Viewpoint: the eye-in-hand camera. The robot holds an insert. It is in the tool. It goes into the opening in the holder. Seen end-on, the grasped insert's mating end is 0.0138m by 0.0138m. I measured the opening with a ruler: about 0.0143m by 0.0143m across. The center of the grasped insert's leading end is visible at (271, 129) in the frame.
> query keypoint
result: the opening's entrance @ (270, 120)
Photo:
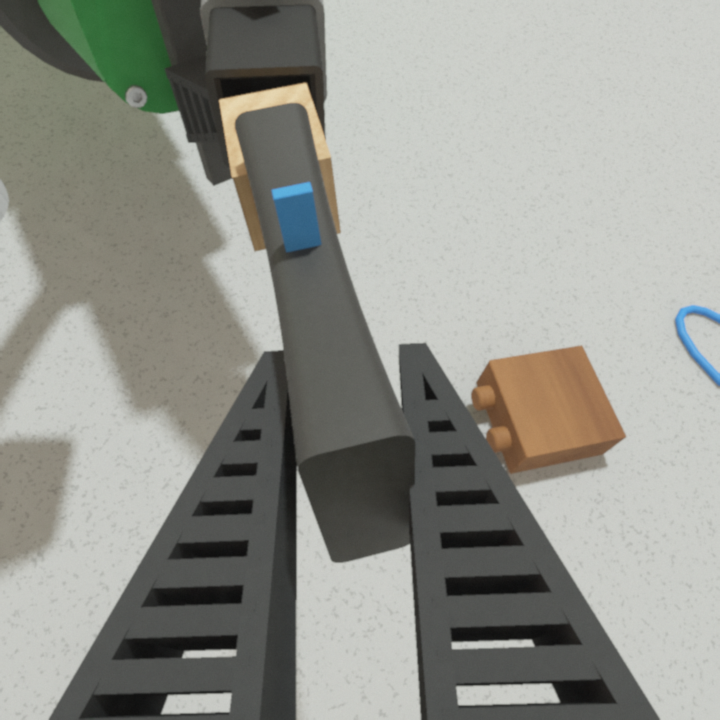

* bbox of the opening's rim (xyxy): [219, 78, 314, 157]
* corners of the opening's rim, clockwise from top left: (219, 82), (310, 78), (314, 153), (234, 157)
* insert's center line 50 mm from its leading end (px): (329, 365)
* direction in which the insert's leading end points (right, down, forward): [-0.23, -0.78, 0.58]
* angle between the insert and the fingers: 13.2°
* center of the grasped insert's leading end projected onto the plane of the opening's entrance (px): (270, 120)

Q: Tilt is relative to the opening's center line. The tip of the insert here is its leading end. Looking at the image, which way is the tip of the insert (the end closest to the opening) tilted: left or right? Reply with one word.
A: left

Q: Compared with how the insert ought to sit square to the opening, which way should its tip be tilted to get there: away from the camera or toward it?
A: Toward it

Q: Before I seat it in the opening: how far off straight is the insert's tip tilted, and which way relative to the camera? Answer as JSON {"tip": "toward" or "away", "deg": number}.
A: {"tip": "away", "deg": 4.7}

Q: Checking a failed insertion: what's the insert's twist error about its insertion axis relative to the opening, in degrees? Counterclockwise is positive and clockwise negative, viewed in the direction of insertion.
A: 4.6°
